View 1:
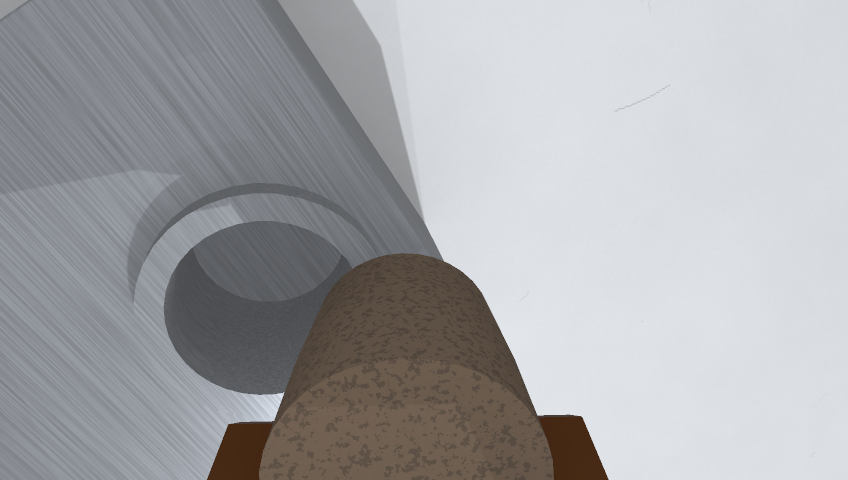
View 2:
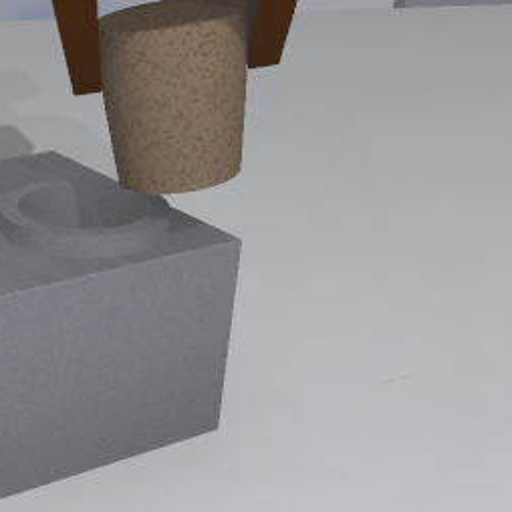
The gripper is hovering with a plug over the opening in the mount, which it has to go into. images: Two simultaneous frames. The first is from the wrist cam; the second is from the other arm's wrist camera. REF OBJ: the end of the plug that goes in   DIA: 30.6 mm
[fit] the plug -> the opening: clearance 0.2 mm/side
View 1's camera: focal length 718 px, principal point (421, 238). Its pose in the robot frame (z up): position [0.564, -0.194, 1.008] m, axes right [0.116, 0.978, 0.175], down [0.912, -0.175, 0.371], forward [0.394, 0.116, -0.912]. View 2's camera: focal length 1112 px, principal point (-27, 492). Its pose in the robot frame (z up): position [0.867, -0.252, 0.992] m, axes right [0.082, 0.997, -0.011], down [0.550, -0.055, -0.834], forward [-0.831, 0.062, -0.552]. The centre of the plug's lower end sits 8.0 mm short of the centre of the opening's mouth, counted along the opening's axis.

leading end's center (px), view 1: (404, 334)
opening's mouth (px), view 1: (266, 312)
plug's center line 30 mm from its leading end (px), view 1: (406, 460)
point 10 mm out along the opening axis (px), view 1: (264, 343)
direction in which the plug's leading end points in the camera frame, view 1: [-0.03, -0.36, 0.93]
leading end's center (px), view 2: (179, 173)
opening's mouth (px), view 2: (84, 205)
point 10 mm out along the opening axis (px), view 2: (86, 162)
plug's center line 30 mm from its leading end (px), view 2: (170, 34)
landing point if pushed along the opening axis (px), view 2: (175, 208)
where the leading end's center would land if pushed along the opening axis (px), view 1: (397, 310)
